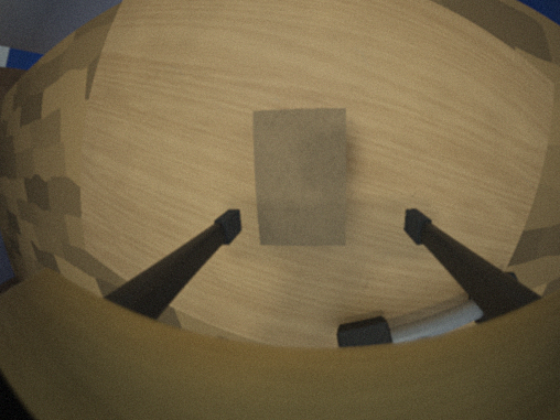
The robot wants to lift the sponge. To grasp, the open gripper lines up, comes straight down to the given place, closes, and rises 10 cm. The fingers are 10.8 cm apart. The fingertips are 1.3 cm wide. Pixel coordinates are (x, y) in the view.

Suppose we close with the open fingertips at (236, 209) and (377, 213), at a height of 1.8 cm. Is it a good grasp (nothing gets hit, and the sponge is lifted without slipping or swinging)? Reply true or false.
true
